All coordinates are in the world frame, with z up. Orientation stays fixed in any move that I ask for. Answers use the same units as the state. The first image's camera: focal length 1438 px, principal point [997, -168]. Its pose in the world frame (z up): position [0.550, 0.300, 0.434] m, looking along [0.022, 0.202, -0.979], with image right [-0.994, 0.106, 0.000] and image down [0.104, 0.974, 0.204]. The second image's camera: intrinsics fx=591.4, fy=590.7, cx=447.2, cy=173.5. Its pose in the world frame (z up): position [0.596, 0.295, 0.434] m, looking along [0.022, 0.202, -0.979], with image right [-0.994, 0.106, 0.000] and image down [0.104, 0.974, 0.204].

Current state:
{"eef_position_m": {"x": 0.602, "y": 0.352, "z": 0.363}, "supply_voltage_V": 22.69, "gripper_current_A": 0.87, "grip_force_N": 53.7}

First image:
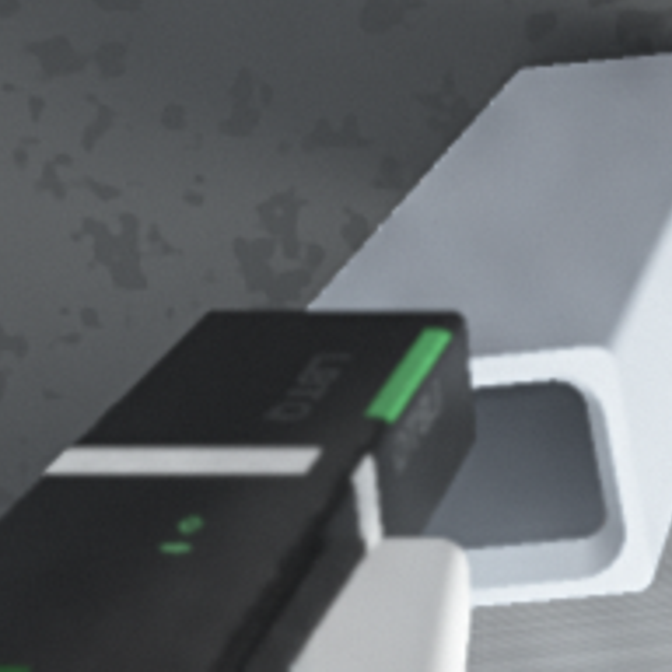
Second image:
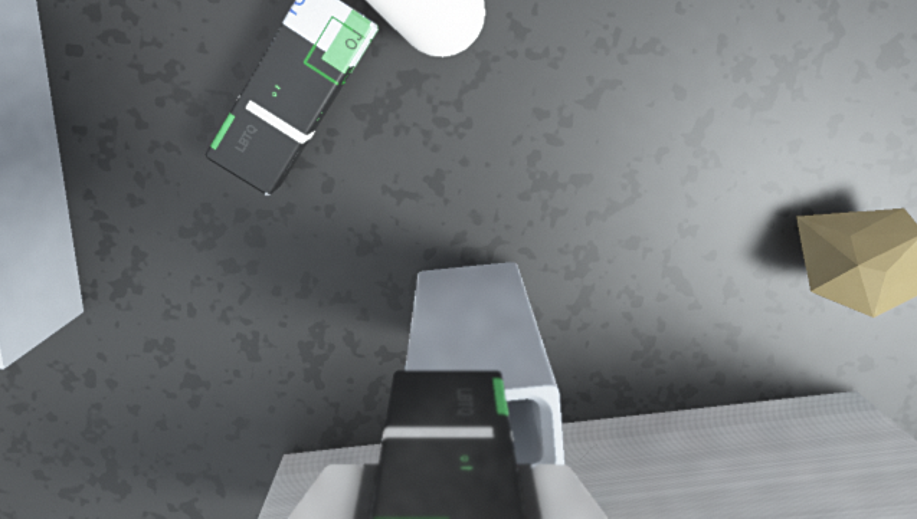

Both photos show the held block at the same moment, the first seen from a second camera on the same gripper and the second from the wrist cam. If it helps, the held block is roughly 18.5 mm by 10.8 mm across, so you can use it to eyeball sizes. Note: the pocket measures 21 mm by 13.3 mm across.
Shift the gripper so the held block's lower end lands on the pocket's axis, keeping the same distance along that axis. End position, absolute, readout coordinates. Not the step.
{"x": 0.597, "y": 0.362, "z": 0.363}
